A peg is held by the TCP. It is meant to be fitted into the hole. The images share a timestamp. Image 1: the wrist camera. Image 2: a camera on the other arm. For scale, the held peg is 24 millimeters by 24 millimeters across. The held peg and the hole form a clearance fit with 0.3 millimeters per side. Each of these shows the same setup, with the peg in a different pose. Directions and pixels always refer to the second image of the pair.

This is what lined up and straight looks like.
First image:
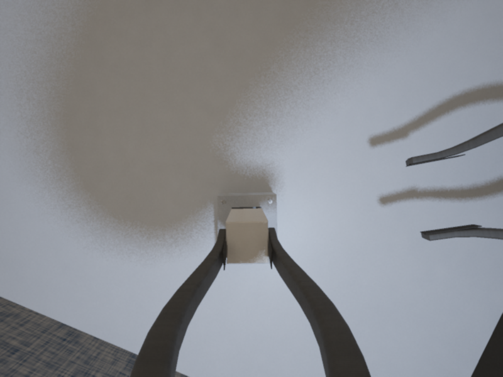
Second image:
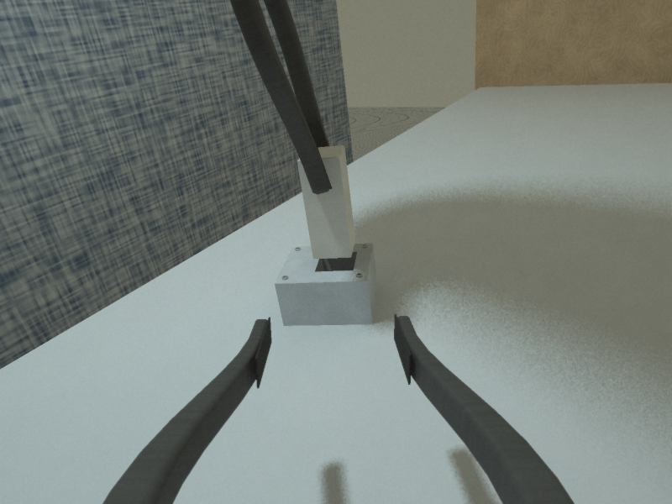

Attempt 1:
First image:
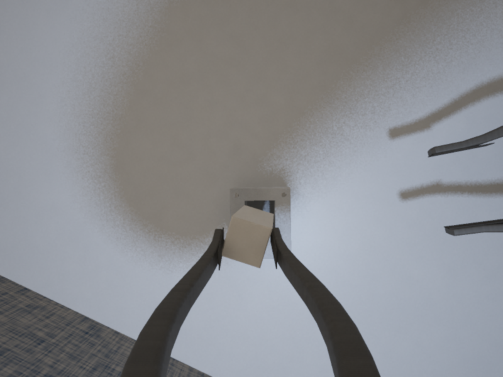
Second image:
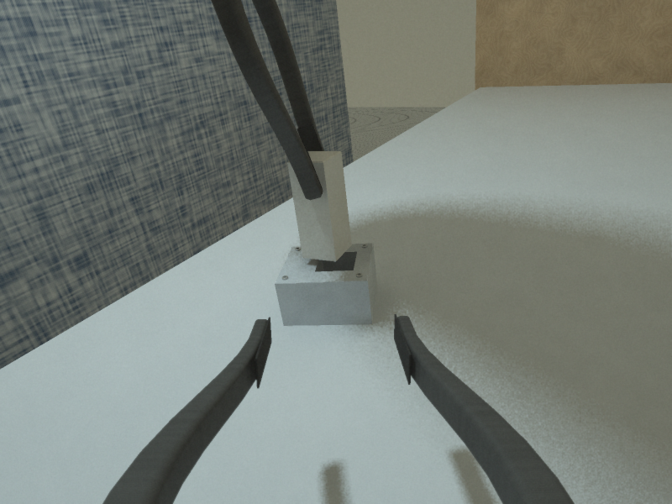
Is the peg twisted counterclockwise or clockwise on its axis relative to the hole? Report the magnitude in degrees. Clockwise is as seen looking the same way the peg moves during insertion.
Clockwise, 18 degrees
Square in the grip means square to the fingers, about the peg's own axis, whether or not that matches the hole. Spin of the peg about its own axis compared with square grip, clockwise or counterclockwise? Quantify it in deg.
Clockwise, 18 degrees
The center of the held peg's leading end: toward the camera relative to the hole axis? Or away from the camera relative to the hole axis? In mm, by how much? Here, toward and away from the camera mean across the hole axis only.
Away, 5 mm
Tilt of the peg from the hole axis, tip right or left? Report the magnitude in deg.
Left, 1 degree
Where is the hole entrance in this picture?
[336, 261]
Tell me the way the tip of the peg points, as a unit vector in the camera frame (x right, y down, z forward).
[0.11, 0.90, 0.42]

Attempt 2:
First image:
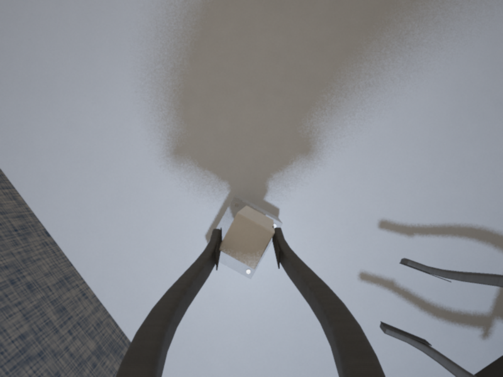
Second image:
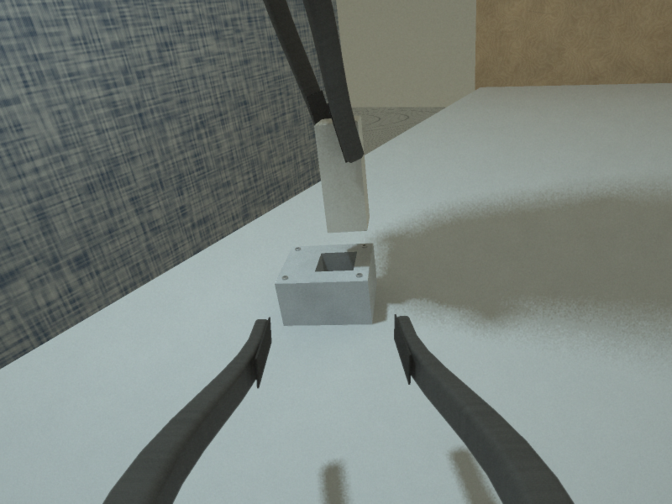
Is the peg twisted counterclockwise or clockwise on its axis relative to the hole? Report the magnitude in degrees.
Counterclockwise, 1 degree
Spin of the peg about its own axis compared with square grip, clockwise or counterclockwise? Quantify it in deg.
Clockwise, 29 degrees
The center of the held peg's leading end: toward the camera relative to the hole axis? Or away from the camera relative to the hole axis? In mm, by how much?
Toward, 2 mm
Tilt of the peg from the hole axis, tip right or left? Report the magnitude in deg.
Left, 1 degree
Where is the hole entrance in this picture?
[336, 261]
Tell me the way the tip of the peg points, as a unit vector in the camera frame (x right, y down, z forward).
[0.11, 0.92, 0.38]
